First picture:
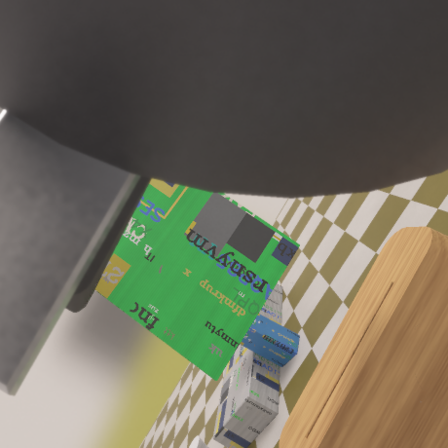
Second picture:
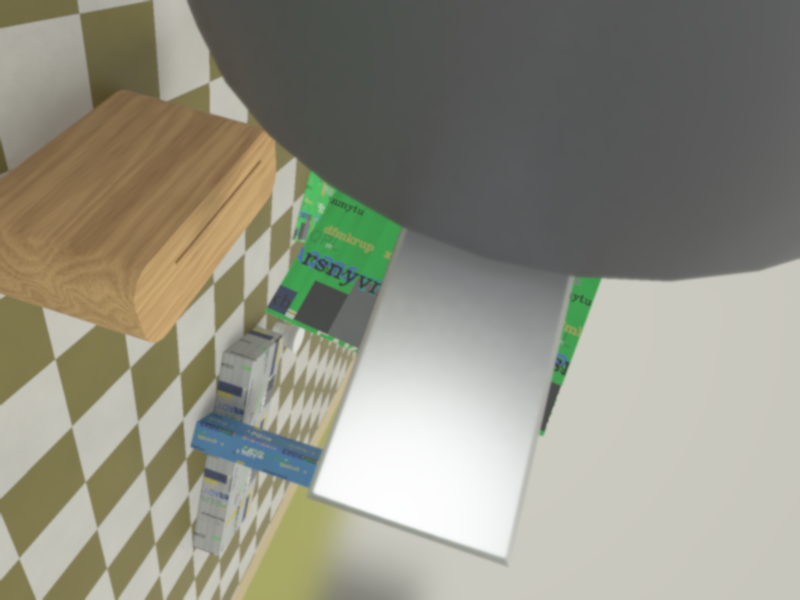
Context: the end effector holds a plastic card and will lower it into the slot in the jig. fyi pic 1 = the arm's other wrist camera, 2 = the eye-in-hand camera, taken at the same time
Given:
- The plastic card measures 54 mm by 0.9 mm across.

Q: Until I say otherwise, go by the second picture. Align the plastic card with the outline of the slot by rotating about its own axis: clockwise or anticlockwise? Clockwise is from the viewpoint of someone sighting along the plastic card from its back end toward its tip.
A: clockwise
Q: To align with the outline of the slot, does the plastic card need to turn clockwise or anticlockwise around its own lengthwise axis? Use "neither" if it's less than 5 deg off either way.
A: clockwise
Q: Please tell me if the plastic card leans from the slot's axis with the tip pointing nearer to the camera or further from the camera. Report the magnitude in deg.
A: further, 5 deg
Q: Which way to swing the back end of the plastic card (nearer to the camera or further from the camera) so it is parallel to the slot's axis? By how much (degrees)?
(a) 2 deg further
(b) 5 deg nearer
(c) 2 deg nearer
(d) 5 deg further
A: d
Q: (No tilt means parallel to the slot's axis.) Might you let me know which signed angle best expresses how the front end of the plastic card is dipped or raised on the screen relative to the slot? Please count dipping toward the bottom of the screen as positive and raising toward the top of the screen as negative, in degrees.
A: -6°
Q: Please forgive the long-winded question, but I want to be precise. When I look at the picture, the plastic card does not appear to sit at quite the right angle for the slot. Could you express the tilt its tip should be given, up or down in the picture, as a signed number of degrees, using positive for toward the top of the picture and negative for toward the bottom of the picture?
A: -6°
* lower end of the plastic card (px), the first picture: (260, 309)
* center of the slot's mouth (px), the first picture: (348, 360)
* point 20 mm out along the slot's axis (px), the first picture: (287, 327)
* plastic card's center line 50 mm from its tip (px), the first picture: (131, 218)
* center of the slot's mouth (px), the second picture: (222, 206)
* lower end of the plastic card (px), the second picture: (308, 237)
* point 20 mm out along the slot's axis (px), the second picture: (282, 224)
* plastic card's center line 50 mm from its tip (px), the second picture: (457, 298)
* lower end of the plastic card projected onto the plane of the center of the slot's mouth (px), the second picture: (221, 211)
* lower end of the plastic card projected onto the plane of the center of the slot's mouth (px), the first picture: (348, 357)
